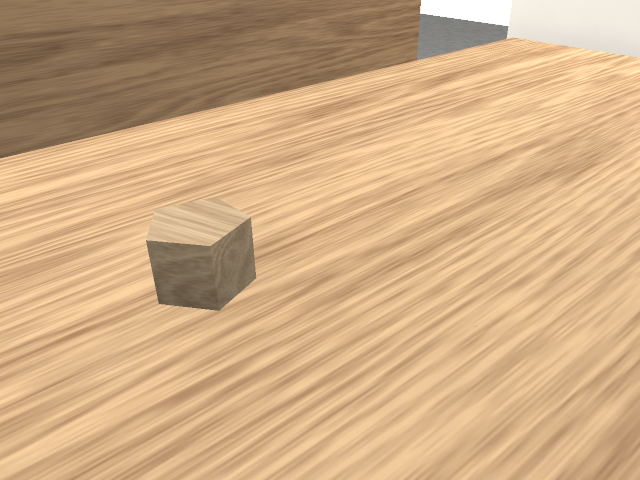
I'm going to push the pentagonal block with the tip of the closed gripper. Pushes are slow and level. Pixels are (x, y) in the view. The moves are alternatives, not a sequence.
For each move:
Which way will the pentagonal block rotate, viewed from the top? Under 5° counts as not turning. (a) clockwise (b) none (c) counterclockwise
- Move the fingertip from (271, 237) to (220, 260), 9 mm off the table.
b
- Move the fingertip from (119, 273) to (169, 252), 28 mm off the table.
b
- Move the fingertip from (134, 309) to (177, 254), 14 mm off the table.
a
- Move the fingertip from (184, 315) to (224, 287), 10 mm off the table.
c
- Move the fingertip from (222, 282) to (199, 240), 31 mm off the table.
b
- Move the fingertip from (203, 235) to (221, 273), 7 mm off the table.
a
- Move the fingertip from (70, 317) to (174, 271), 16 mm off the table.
b
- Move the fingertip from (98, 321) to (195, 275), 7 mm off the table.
b
